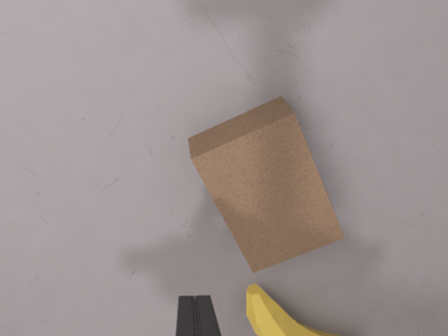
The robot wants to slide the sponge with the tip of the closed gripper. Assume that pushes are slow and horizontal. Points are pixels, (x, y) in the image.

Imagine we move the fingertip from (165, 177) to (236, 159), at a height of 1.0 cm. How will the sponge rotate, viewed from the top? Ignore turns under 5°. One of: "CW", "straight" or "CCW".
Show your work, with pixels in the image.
In the image, it goes mostly right.
The center of mass is at (266, 188).
The push's line passes above the center of mass.
Pushing right, above the center of mass, turns it clockwise.
Answer: CW
